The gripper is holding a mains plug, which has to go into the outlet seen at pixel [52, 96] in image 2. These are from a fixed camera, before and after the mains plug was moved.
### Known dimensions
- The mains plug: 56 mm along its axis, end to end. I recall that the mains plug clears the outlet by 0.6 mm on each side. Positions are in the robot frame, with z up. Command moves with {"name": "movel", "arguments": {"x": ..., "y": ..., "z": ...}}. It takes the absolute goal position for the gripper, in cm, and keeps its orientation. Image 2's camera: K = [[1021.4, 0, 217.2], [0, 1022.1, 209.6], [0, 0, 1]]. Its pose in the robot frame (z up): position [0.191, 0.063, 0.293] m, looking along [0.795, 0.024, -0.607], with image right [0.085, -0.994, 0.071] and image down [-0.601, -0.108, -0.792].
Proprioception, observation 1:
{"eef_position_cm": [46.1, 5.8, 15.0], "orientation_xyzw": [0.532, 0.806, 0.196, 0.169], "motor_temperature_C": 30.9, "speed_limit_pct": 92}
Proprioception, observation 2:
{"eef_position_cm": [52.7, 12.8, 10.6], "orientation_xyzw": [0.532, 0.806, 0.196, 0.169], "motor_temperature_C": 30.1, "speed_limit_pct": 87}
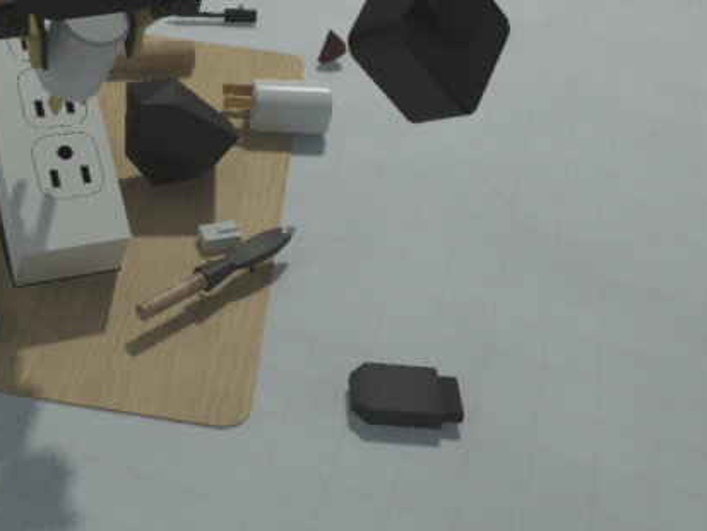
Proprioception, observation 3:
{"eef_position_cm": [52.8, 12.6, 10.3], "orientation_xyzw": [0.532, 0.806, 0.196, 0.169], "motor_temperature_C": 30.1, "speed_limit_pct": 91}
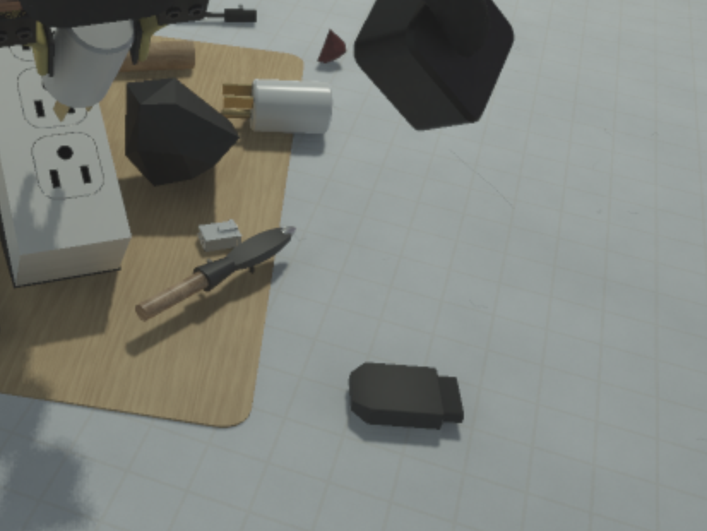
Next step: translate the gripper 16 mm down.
{"name": "movel", "arguments": {"x": 52.8, "y": 12.6, "z": 8.7}}
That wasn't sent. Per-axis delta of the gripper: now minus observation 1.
[6.7, 6.8, -4.7]
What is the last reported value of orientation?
[0.532, 0.806, 0.196, 0.169]
